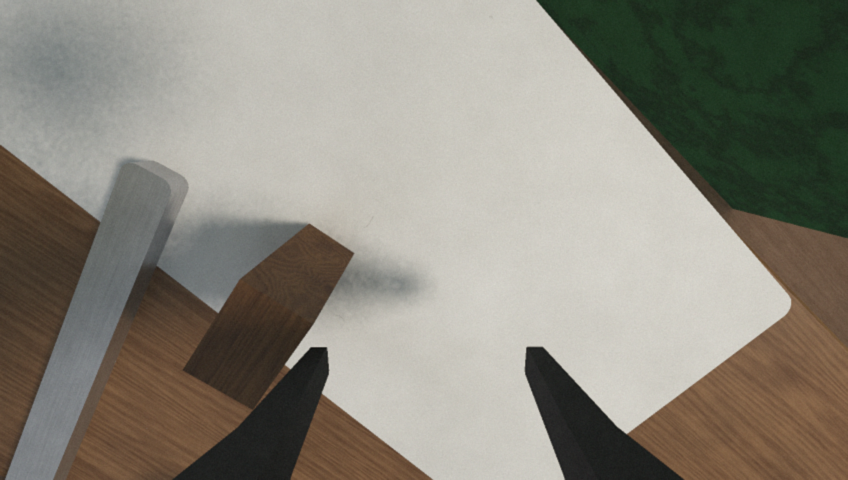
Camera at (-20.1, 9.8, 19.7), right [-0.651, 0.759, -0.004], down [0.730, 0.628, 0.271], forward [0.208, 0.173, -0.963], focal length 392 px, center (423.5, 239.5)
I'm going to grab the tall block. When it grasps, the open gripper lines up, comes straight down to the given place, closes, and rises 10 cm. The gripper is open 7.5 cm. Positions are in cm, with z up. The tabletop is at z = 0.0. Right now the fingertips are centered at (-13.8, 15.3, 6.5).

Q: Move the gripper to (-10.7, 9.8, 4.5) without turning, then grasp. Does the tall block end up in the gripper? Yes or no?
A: Yes
